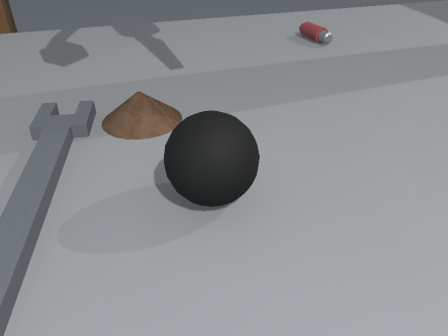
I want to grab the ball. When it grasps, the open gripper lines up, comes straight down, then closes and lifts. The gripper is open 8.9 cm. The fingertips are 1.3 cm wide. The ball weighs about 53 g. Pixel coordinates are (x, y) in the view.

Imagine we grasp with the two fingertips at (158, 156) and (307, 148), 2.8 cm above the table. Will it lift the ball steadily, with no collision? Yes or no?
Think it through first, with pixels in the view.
Way in: clear.
The fingers overlap it by 2.7 cm from their tips.
Width at the pads: 5.4 cm
Once gripped, the pads press on it head-on.
Weight: about 53 g
Center of mass: (211, 158), 0.5 cm horizontally from the middle of where it's gripped
The pads can hold that.
Answer: Yes
